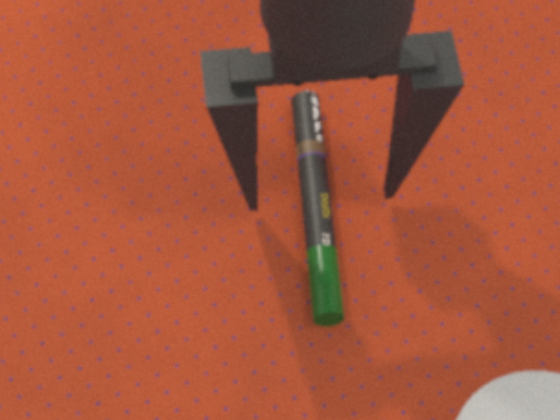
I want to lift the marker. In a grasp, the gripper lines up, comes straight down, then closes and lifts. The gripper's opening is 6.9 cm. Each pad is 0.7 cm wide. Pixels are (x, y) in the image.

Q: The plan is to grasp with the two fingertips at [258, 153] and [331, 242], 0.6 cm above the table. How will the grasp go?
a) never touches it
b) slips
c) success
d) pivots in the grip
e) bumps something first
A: e
